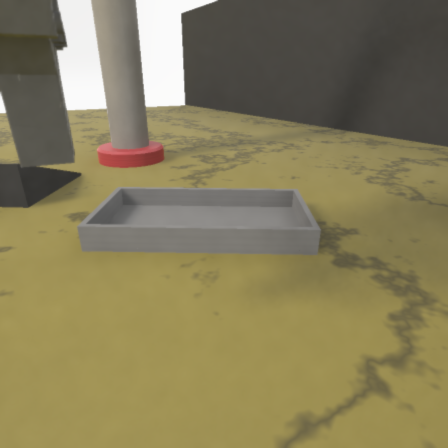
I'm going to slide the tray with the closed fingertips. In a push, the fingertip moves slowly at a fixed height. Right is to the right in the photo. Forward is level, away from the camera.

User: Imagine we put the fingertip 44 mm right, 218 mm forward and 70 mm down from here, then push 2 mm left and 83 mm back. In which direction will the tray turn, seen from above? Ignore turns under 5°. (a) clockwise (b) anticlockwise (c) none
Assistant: c
